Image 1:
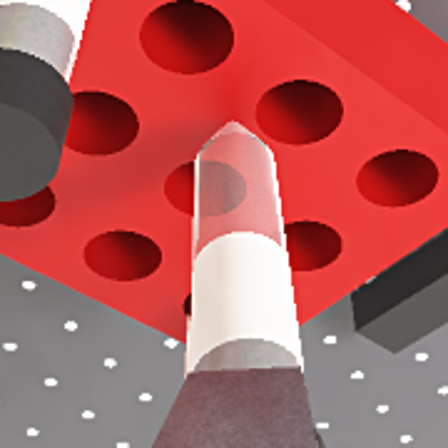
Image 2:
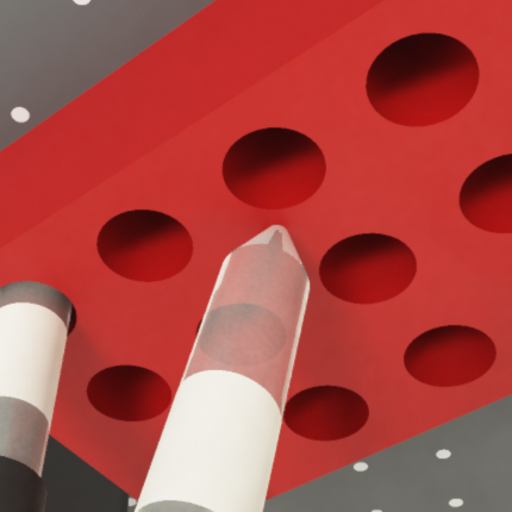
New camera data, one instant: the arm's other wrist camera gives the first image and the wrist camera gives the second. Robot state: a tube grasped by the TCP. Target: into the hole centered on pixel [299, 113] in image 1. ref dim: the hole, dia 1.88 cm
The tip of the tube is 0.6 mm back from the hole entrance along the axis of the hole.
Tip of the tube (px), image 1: (232, 129)
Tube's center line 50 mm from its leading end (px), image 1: (242, 296)
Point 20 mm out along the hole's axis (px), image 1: (305, 186)
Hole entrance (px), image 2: (273, 169)
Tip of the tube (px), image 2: (277, 233)
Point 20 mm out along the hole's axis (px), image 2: (280, 245)
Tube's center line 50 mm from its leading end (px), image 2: (219, 440)
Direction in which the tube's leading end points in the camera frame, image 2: [0.27, -0.45, 0.85]
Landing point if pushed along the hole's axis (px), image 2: (277, 231)
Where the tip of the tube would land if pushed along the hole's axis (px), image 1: (232, 127)
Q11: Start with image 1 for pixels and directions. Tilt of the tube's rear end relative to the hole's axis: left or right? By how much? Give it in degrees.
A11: Right, 3°
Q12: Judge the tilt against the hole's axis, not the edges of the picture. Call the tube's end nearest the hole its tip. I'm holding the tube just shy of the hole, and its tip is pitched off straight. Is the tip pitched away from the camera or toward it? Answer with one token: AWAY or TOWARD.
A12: AWAY
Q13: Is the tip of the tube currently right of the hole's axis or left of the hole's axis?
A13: Left
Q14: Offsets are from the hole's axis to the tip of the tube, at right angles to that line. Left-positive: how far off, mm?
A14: 14.3 mm
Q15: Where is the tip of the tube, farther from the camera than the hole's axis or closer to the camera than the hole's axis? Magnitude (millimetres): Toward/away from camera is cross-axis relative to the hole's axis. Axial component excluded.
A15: Farther, 3.3 mm
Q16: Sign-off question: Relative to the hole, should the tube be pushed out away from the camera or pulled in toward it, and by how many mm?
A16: In toward the camera, 3.3 mm
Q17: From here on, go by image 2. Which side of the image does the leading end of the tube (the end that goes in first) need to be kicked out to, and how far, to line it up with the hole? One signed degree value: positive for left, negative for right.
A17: 12°
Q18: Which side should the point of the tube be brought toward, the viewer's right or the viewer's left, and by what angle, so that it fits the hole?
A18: The viewer's left, 12°
